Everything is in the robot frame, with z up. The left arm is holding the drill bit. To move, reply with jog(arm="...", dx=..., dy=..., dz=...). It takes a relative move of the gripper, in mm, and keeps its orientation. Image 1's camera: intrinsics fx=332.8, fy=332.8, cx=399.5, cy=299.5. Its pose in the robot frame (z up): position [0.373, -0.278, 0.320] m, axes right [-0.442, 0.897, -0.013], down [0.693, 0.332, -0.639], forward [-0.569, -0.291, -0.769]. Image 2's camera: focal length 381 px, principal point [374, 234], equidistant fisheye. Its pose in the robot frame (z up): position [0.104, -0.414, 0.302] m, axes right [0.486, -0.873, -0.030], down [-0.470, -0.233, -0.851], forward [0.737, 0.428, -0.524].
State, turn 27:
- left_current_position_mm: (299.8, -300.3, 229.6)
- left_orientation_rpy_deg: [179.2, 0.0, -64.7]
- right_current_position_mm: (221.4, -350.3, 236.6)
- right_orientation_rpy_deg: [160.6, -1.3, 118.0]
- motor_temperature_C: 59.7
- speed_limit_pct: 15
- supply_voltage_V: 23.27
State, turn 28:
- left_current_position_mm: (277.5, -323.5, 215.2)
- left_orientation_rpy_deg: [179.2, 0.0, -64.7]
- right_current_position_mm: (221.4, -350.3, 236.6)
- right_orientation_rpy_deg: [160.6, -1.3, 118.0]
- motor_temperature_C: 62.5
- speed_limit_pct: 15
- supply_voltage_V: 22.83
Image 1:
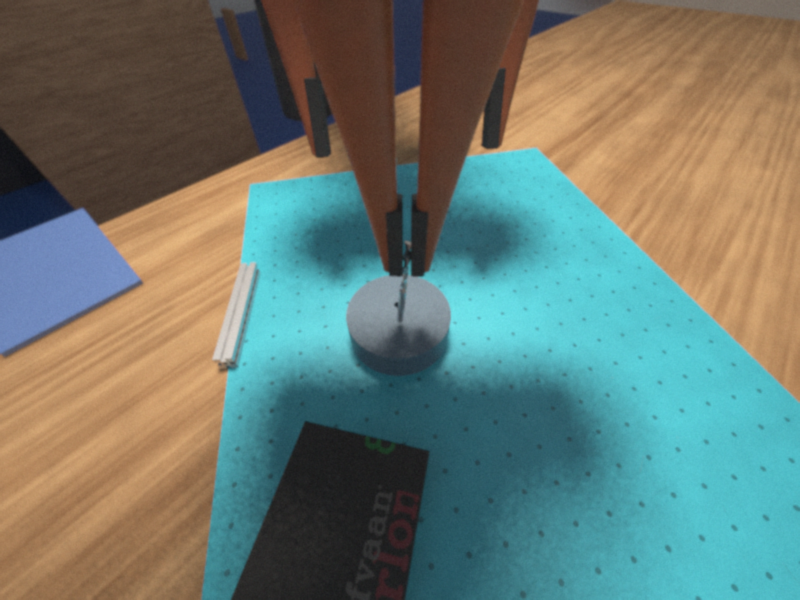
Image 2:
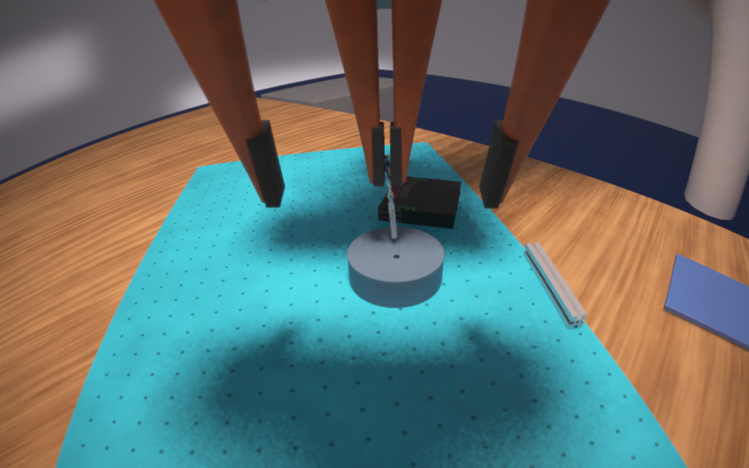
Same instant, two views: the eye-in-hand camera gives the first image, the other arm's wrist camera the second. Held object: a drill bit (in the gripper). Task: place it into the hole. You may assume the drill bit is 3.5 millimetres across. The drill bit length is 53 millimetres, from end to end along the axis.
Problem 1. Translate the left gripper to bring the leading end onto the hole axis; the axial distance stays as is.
jog(arm="left", dx=-12.2, dy=-7.5, dz=0.0)

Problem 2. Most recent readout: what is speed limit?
15%
